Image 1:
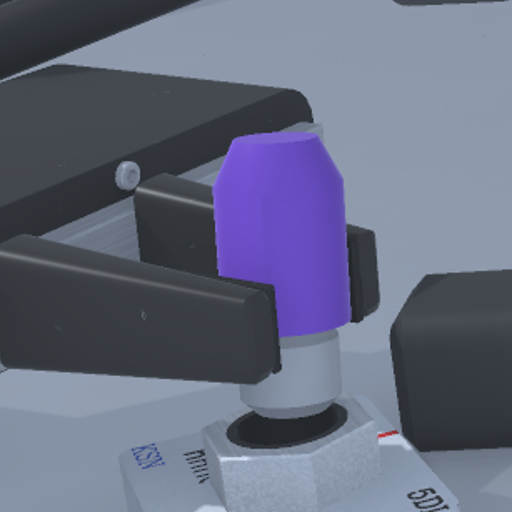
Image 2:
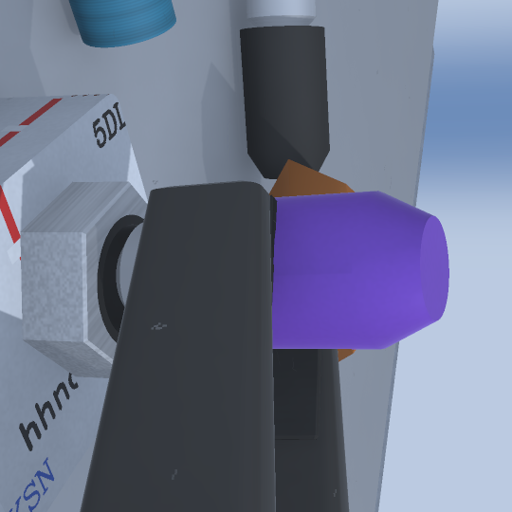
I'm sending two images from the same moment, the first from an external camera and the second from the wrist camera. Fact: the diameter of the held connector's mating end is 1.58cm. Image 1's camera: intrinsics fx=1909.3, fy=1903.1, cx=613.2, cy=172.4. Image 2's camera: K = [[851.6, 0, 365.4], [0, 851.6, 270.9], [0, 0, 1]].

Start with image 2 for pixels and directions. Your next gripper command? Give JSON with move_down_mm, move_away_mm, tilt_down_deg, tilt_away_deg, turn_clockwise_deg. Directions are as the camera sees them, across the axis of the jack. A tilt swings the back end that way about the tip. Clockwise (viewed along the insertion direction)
{"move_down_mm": 0.6, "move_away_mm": 1.4, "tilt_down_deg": 2, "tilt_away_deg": 7, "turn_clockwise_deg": 0}
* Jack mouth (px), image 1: (287, 423)
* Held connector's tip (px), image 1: (292, 408)
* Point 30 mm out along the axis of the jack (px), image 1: (259, 242)
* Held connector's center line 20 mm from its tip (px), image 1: (284, 284)
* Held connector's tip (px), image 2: (140, 277)
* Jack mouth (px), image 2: (132, 281)
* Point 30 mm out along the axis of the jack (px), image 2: (335, 285)
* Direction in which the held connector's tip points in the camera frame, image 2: [-0.94, 0.03, 0.35]
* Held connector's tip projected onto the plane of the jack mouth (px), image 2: (127, 276)
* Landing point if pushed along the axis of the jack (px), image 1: (294, 420)
